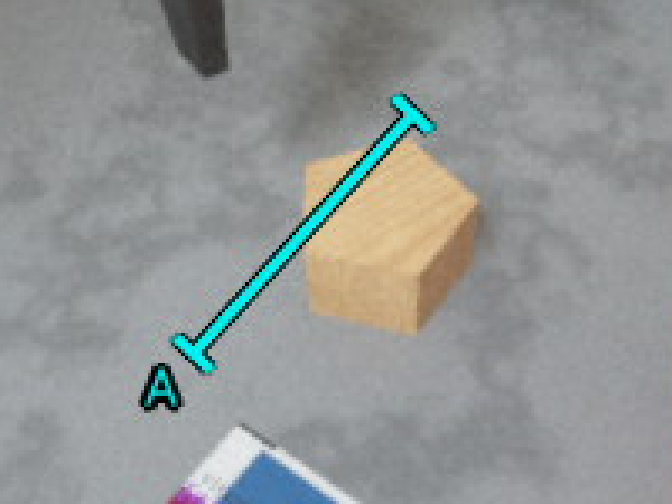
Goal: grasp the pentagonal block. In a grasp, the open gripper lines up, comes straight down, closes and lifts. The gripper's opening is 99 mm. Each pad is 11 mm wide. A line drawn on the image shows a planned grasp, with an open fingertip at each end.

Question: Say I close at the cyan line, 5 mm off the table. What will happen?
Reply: It slips out as the fingers close.
